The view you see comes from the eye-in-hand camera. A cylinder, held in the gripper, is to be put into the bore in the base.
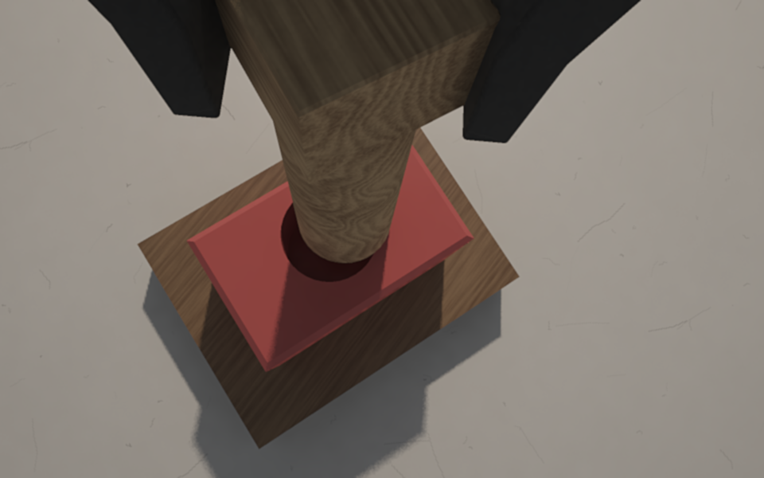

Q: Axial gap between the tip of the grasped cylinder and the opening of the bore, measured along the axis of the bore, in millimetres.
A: Can't tell exactly when looking along the axis: probably 0 to 6 mm. A look from the side would settle it.
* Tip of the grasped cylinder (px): (344, 217)
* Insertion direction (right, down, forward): [-0.08, 0.17, 0.98]
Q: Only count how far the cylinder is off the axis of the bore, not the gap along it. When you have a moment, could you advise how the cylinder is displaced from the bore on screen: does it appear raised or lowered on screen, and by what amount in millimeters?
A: Raised, 5 mm
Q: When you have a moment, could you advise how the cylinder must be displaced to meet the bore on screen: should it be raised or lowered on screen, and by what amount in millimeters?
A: Lowered, 5 mm
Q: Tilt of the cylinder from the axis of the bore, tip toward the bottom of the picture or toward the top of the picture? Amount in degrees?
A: Down, 6°
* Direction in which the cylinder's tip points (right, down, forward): [-0.05, 0.26, 0.96]
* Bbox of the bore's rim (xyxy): [280, 186, 377, 281]
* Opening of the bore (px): (329, 233)
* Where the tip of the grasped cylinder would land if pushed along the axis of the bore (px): (344, 218)
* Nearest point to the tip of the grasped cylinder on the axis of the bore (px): (329, 232)
